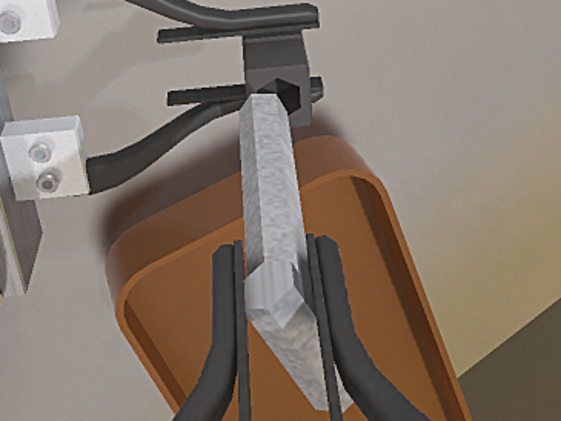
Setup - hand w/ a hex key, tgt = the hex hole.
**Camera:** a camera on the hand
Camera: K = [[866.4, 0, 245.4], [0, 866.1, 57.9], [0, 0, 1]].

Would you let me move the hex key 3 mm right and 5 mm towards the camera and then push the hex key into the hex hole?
No. That move goes the wrong way. Twist the hex key 23° clockwise, as seen from its tail end. Shift the hex key 3 mm right and 5 mm away from the camera. Then guide it straight in.
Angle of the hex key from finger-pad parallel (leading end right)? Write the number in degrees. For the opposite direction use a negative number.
0
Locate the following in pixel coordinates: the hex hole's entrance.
(279, 99)
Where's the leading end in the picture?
(262, 110)
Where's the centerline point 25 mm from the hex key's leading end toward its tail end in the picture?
(271, 195)
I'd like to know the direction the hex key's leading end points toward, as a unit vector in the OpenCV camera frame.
[-0.03, -0.47, 0.88]
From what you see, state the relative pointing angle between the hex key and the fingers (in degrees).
1
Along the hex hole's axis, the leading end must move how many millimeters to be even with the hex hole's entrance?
11 mm
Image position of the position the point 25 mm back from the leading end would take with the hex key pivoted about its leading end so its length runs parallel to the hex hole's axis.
(270, 194)
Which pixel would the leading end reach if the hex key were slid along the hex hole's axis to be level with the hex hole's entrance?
(259, 80)
